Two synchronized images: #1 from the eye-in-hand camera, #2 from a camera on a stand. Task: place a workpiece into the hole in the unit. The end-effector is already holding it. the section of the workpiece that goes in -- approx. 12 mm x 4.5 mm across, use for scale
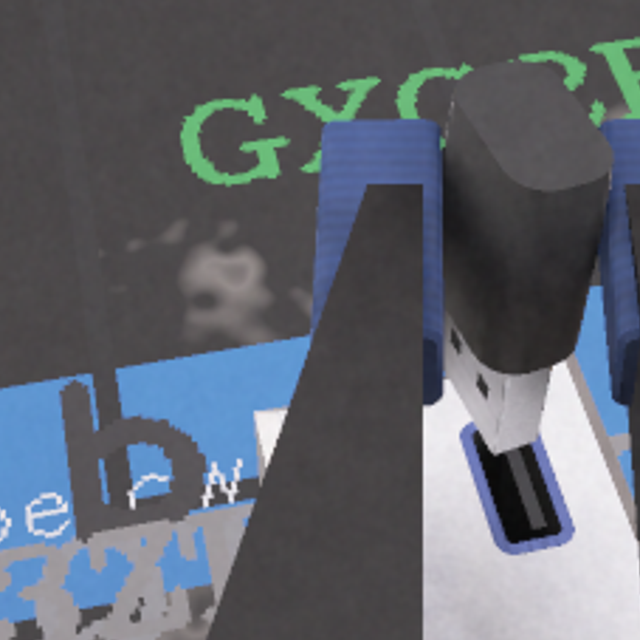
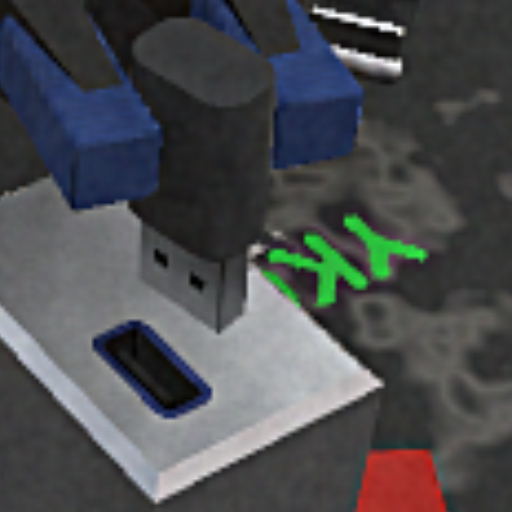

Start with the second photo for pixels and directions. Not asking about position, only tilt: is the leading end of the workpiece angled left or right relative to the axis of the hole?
Right
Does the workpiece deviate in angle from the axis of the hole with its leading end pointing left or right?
Right
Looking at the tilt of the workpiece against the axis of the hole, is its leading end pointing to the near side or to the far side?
Far side
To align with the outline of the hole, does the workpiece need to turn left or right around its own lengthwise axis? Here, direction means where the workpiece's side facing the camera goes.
Left
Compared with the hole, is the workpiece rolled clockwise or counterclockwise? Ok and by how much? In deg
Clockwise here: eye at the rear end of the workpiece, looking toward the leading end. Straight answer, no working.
Counterclockwise, 10.3°
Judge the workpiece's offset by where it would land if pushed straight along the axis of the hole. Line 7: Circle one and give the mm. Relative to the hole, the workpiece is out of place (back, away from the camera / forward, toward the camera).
Back, away from the camera, 1 mm
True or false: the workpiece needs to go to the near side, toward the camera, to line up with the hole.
True
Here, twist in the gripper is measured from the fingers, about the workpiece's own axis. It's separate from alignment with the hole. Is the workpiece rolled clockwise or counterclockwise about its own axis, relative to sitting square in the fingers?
Counterclockwise
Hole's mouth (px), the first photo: [515, 481]
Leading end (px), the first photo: [485, 397]
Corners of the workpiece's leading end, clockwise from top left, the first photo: [433, 355], [478, 342], [538, 441], [492, 457]
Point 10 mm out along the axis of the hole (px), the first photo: [522, 415]
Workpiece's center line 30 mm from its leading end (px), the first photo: [527, 154]
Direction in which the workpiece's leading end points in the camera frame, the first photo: [-0.08, 0.73, 0.67]
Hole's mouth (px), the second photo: [151, 368]
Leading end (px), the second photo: [191, 296]
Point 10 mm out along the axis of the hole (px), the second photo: [158, 304]
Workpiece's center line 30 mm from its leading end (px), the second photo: [202, 86]
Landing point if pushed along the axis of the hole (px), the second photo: [182, 368]
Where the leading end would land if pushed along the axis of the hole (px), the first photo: [479, 472]
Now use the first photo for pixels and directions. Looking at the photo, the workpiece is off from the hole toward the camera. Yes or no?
No
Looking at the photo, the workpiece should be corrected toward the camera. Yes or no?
Yes
